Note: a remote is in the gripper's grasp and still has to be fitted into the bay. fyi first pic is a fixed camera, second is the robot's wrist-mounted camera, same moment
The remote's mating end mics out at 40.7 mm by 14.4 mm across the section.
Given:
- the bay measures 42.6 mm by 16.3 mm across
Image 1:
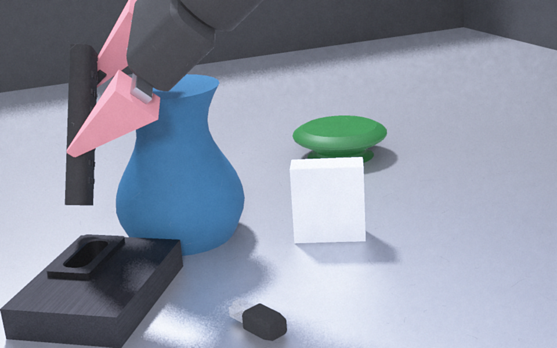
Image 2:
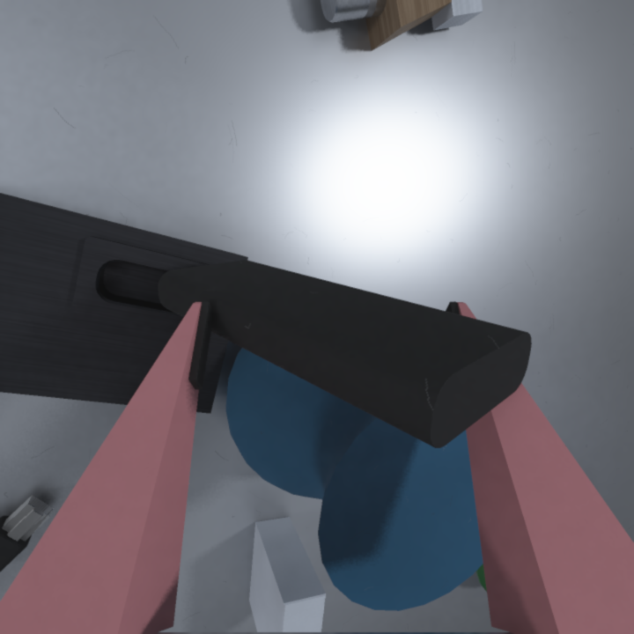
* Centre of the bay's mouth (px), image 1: (86, 252)
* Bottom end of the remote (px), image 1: (79, 205)
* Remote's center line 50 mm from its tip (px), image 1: (81, 132)
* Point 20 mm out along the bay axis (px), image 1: (82, 225)
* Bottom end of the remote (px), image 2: (211, 283)
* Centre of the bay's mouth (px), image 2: (155, 290)
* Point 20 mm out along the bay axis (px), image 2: (155, 297)
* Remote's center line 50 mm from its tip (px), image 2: (298, 315)
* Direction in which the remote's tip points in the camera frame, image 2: [-0.68, -0.24, 0.69]
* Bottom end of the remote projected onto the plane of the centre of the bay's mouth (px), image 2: (203, 276)
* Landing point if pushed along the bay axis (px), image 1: (85, 240)
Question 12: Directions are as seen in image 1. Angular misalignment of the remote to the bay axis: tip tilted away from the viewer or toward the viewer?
Toward
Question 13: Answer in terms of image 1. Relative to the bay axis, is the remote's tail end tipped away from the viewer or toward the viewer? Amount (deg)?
Away, 21°
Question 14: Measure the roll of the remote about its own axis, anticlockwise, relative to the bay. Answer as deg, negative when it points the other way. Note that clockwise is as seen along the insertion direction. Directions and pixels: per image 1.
19
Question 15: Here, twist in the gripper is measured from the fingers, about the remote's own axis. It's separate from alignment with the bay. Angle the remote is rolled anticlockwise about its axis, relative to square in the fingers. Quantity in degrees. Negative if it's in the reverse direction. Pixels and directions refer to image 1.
-1
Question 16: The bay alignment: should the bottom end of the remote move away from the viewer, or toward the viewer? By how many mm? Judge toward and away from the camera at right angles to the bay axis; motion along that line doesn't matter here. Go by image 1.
Toward, 20.6 mm
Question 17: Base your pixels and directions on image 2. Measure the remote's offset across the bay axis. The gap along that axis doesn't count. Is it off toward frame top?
Yes
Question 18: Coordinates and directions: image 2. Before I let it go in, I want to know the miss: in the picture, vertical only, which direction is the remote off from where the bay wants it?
Up
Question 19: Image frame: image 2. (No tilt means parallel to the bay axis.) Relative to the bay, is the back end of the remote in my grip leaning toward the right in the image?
Yes
